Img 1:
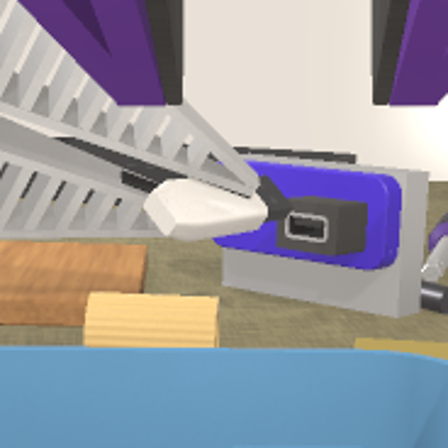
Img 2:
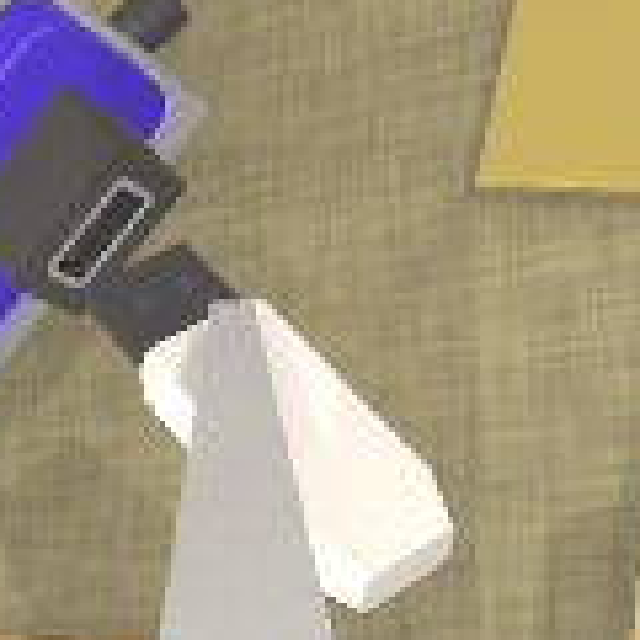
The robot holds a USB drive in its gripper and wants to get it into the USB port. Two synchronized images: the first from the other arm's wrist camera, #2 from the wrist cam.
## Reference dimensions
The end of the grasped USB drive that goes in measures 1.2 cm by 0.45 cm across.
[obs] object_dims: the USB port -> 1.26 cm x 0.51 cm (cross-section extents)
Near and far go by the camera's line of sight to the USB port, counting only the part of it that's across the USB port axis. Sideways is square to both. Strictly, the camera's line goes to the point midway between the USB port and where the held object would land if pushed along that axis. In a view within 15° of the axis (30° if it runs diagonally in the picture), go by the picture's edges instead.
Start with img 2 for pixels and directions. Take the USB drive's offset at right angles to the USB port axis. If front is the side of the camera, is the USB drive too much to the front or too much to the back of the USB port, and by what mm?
Too much to the front, 9.6 mm.
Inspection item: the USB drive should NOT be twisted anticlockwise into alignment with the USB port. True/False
False
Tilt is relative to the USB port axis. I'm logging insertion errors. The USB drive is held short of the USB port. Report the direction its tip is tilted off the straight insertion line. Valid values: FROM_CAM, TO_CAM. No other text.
TO_CAM
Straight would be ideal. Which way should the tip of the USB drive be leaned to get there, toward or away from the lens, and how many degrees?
Away from the lens, 1.6°
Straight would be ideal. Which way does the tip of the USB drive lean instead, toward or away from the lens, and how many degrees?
Toward the lens, 1.6°
